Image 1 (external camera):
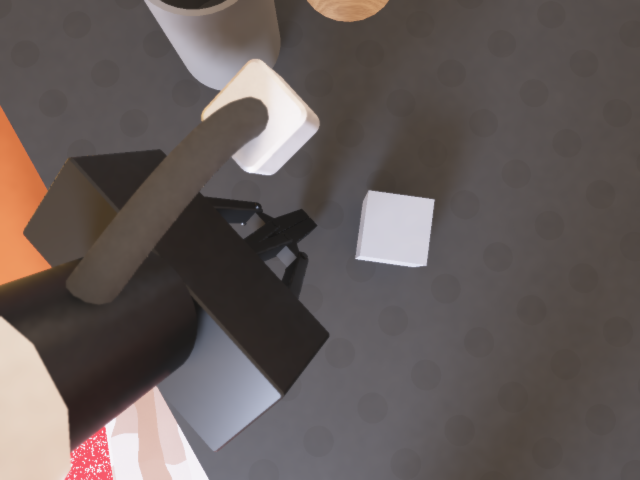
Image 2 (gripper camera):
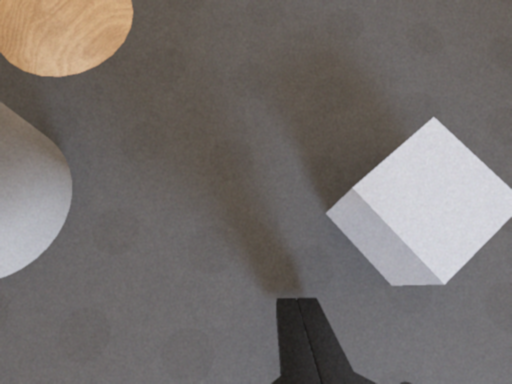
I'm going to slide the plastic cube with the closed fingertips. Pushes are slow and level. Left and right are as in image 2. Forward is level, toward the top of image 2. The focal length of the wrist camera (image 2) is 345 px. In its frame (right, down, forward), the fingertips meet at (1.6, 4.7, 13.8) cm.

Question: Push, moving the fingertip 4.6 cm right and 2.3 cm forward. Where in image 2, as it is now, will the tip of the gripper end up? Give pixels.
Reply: (403, 250)

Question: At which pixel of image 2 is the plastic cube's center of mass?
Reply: (411, 208)

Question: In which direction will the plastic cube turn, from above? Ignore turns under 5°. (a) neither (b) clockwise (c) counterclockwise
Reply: c
